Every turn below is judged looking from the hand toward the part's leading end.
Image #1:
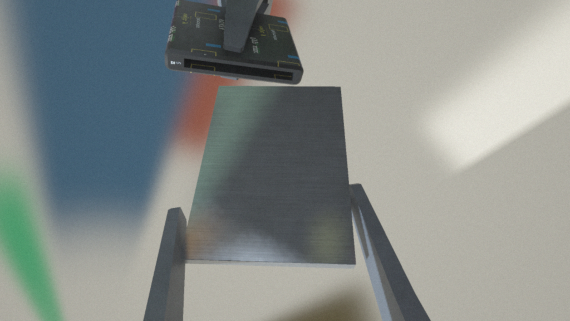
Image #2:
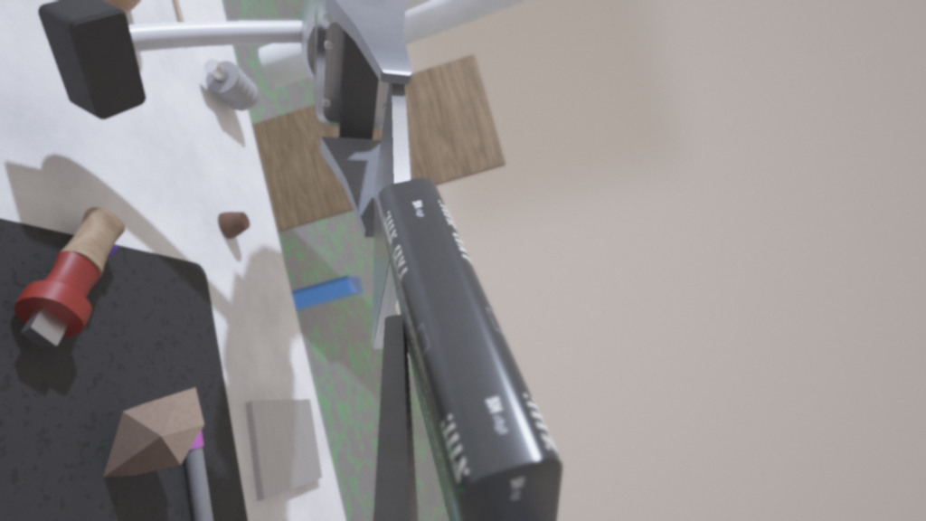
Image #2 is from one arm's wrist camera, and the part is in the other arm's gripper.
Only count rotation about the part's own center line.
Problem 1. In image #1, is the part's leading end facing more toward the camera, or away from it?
Away
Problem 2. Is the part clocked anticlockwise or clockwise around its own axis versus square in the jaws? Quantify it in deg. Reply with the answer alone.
Anticlockwise, 1 deg
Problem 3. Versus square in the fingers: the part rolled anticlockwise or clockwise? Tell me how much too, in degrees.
Anticlockwise, 1 deg
